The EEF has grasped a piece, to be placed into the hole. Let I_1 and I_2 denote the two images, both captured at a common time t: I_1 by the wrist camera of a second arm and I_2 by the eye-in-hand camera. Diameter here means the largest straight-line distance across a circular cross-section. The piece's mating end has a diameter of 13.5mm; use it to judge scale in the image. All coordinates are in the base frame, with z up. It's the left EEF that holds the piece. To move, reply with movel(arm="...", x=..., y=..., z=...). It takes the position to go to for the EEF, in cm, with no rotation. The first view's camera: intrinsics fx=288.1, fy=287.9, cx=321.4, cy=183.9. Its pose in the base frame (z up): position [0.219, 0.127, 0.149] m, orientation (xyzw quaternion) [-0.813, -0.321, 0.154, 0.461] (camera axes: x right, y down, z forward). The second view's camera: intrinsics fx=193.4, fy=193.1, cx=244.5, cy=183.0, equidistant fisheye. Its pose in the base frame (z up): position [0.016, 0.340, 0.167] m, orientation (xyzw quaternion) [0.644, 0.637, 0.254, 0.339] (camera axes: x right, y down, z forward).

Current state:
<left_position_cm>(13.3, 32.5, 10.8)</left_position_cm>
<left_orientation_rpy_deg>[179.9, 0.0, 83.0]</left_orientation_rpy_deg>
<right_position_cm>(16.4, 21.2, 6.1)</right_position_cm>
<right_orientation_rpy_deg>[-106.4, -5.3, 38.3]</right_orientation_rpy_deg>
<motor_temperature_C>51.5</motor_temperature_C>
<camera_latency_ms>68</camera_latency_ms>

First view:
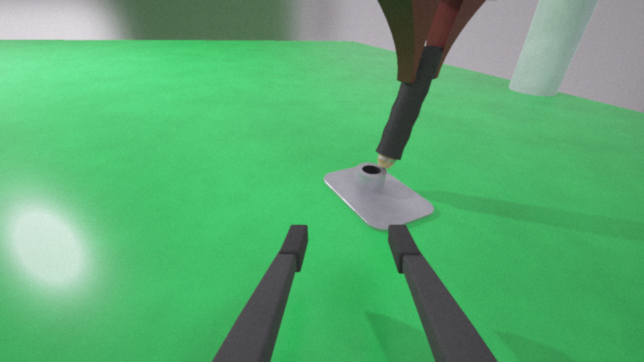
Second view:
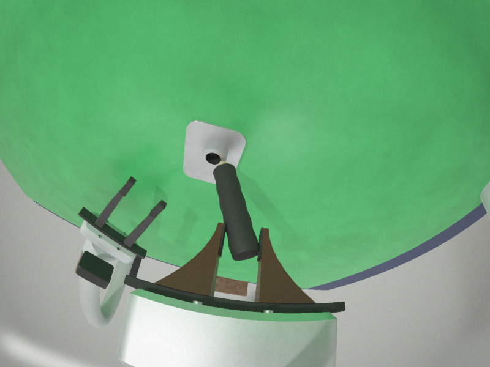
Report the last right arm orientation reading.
[-106.4, -5.3, 38.3]
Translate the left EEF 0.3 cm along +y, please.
movel(arm="left", x=13.3, y=32.8, z=10.8)
